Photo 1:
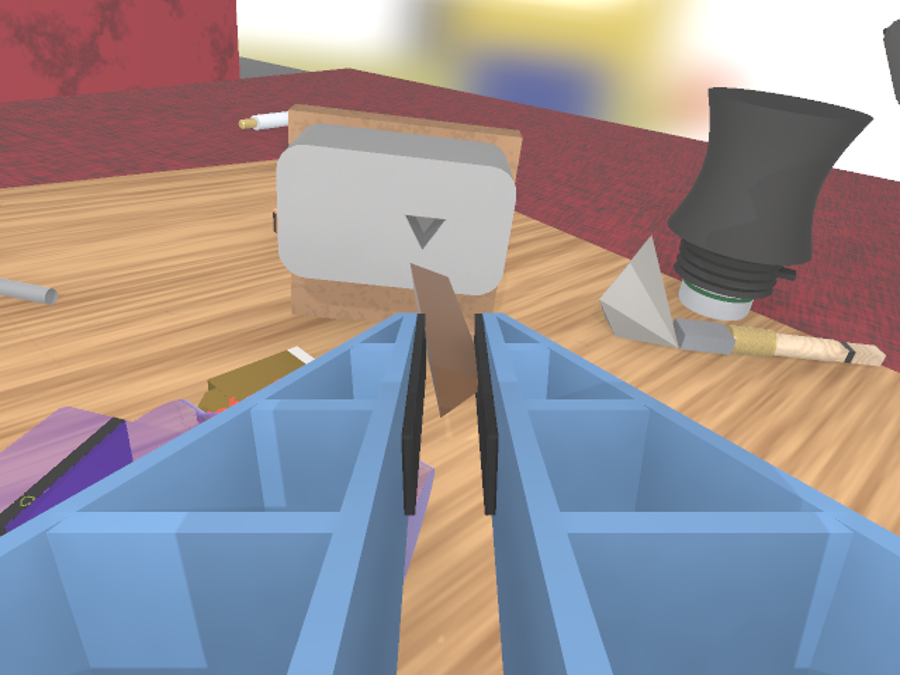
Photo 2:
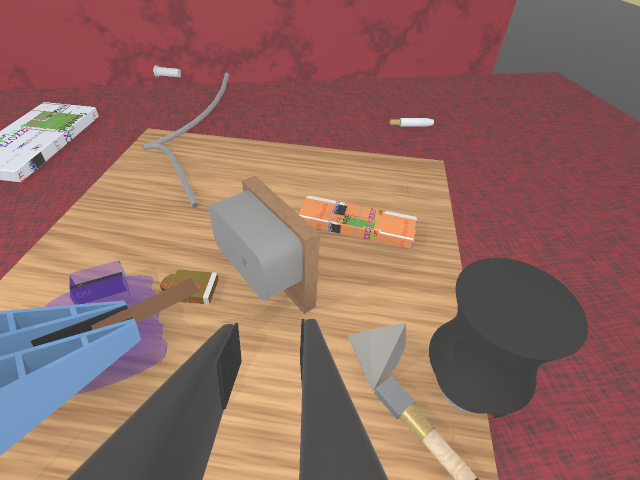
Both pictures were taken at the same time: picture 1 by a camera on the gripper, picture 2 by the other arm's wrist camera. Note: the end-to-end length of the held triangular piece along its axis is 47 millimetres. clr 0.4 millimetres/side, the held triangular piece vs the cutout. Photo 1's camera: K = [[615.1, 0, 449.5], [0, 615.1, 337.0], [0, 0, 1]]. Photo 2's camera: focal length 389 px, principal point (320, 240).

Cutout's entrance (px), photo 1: (424, 228)
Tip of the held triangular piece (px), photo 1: (424, 280)
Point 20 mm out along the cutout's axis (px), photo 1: (421, 260)
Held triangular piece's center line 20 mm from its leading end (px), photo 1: (434, 316)
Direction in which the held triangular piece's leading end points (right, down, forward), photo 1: [-0.13, -0.41, 0.90]
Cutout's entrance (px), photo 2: (242, 260)
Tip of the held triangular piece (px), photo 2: (194, 286)
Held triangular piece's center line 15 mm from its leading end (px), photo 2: (166, 301)
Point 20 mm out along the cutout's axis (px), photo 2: (208, 277)
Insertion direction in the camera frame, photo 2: [0.78, -0.40, 0.47]
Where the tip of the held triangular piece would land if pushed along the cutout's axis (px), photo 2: (244, 262)
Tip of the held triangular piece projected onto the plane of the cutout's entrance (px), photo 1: (428, 232)
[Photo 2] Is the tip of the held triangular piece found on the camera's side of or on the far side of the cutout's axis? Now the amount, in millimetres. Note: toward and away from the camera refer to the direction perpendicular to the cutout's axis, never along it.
0.1 mm to the camera's side
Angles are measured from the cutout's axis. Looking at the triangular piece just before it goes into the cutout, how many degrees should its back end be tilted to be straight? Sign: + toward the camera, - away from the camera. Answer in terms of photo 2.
-9°
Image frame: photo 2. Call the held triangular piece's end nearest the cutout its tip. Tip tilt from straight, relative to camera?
9° away from the camera.
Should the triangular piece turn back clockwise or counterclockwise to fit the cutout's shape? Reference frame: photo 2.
counterclockwise
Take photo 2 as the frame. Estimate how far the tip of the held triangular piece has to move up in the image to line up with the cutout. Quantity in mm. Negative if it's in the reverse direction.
+1.5
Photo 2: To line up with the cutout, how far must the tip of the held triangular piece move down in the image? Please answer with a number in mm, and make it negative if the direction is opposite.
-1.5
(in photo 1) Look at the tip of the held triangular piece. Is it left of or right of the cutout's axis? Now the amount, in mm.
1.2 mm right
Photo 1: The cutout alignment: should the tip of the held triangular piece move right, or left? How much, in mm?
1.2 mm left
